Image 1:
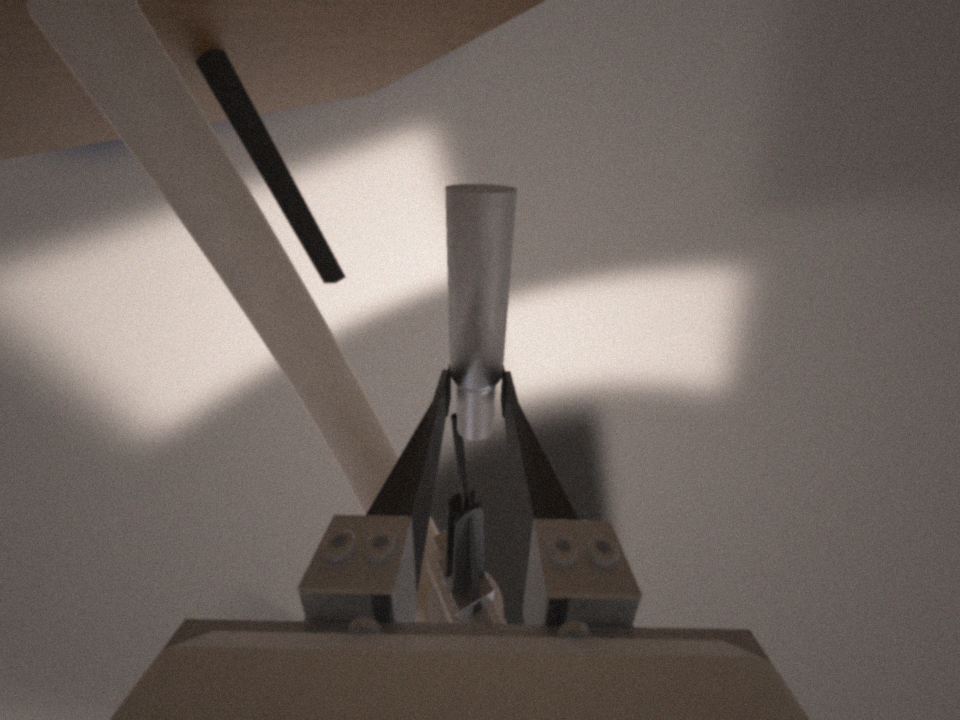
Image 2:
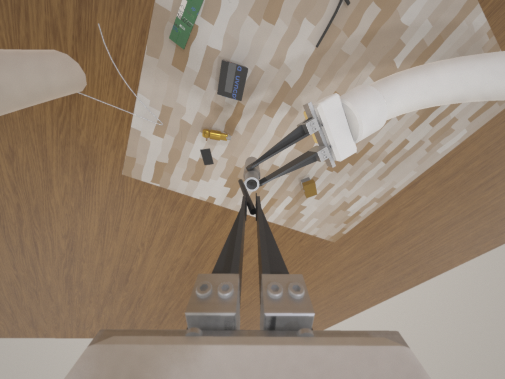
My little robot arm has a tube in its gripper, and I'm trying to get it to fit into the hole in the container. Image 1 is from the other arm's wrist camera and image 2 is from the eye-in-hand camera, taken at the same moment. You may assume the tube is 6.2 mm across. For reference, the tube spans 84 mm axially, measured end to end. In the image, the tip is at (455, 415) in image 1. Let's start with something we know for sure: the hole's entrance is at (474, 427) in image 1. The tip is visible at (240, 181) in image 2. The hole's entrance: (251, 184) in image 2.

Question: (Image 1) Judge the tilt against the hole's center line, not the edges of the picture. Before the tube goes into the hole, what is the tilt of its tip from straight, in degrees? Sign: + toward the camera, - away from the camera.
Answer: -10°
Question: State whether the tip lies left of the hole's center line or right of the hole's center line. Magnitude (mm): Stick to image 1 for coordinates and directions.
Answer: Left, 11.1 mm
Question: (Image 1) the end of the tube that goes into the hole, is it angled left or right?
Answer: left
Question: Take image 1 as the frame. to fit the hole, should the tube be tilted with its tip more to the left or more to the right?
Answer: right
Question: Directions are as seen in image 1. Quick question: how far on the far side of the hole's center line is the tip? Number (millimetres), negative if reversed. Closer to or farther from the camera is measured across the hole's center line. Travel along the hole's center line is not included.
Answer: 11.1
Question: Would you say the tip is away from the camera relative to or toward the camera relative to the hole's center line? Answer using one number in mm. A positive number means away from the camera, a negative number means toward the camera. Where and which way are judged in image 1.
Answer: 11.1
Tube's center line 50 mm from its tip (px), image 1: (463, 480)
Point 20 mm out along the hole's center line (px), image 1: (474, 451)
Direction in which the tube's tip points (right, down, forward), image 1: [-0.07, -0.92, -0.40]
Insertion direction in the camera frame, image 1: [0.03, -0.84, -0.55]
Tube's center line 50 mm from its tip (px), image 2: (246, 196)
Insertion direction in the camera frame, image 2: [0.00, -0.37, 0.93]
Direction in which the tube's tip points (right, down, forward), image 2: [-0.20, -0.37, 0.91]
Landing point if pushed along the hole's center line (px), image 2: (240, 181)
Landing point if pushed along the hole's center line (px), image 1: (455, 413)
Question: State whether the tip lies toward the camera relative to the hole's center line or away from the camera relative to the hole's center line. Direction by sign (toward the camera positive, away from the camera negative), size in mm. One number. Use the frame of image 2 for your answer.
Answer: 3.5
